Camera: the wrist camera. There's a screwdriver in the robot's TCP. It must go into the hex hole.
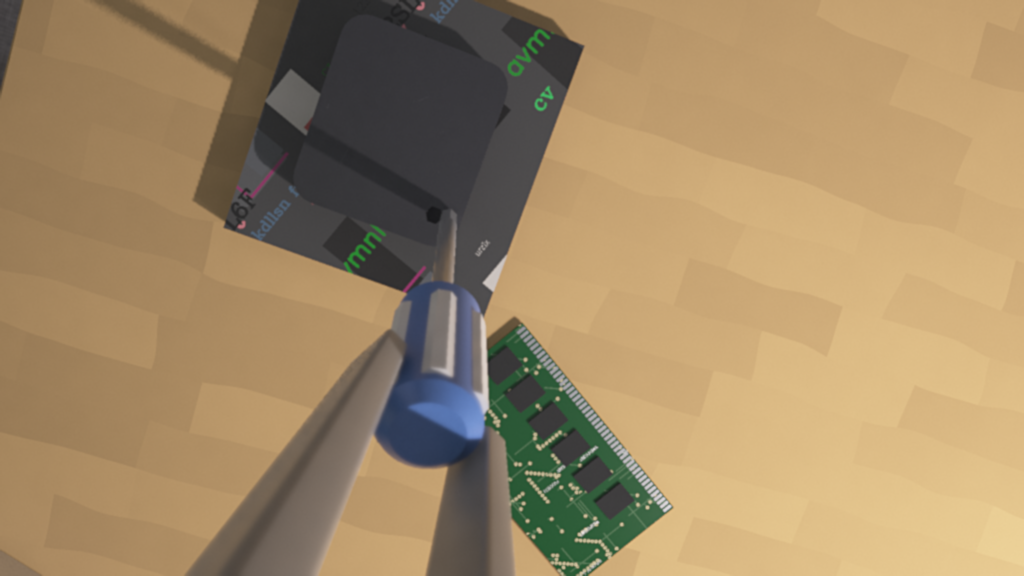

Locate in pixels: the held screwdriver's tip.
(448, 216)
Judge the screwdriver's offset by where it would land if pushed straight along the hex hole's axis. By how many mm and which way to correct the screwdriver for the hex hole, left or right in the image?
5.0 mm left
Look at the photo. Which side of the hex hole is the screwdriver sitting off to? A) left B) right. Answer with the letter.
B
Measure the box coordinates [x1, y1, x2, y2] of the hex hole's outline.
[425, 206, 442, 223]
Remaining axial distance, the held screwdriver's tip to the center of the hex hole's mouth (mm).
Unclear when looking along the axis: probably 0 to 17 mm. A look from the side would help.
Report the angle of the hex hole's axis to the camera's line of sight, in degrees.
3
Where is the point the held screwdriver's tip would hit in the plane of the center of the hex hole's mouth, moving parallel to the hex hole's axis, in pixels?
(448, 216)
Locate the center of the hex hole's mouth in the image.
(434, 215)
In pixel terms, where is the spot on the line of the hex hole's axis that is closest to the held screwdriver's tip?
(433, 215)
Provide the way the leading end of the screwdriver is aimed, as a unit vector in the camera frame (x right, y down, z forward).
[-0.05, -0.42, 0.91]
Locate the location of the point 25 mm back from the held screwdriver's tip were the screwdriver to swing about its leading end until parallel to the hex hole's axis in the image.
(445, 216)
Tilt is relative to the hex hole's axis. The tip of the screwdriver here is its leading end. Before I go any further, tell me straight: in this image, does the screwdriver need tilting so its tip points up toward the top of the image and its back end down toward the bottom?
No
